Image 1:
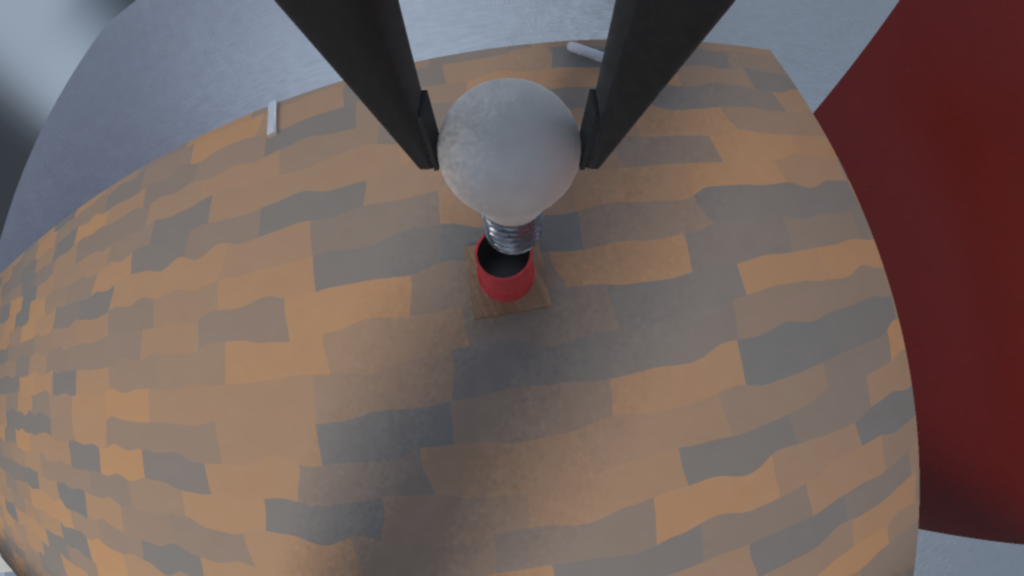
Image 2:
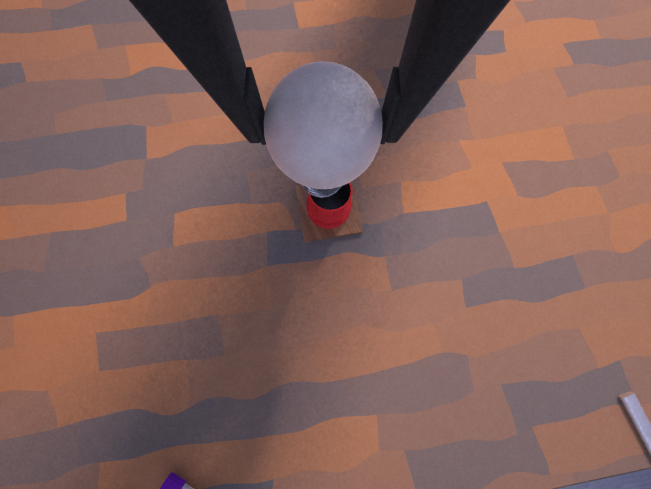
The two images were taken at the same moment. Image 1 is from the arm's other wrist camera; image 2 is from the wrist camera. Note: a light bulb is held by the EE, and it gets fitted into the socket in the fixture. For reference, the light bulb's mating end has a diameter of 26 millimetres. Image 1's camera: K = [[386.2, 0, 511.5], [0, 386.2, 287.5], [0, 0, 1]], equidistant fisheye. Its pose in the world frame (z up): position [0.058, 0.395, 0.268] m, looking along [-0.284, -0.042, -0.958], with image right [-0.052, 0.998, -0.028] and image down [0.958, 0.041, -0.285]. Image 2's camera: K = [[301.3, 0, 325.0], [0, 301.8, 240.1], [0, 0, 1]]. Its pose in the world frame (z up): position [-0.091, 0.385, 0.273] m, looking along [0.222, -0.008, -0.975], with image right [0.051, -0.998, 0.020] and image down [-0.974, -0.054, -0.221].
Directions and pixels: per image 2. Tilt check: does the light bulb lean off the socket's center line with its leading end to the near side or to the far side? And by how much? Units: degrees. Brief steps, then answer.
Leading end at [321, 177]
50 mm back along its center line: [322, 136]
If it were straight, that would be at [322, 126]
The difference has a component of 8.9 px to the near side
At about 2.12 px/mm, that's 8.9 / 2.12 = 4.2 mm
Its top leans asin(4.2 / 50) = 5° that way, so its leading end points to the far side
So: 5° to the far side
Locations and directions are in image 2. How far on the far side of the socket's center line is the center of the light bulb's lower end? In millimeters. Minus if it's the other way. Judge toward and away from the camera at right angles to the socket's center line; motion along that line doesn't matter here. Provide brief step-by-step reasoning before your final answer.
Image 2: leading end at [321, 177], socket at [330, 190]
Image 1: leading end at [513, 230], socket at [503, 252]
Let g be the gap along the axis, d the offset away from image 2's camera, and s the offset to the right in image 2
s ≈ -5.8 mm
In image 2 it looks 7.1 mm out along the axis: 0.38 g + 0.92 d + 0.03 s = 7.1
In image 1 it looks 9.3 mm out along the axis: 0.37 g - 0.91 d + 0.17 s = 9.3
Solving: g = 23.4 mm, d = -1.8 mm
So: -1.8
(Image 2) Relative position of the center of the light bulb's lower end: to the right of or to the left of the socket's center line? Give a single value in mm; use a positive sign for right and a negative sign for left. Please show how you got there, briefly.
Leading end at [321, 177], socket at [330, 190]
Gap along the axis ≈ 23.3 mm
Pushed straight in, it lands at [321, 192]
Its miss has a component of 8.7 px left
Scale that way ≈ 1.51 px/mm
Offset = 8.7 / 1.51 = 5.8 mm
So: -5.8
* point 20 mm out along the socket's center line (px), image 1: [501, 236]
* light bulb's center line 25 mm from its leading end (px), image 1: [512, 199]
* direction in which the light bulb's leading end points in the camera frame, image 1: [0.03, 0.37, 0.93]
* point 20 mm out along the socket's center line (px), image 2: [331, 177]
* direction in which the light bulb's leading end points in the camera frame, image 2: [-0.02, 0.14, 0.99]
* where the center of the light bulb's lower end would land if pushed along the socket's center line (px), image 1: [514, 250]
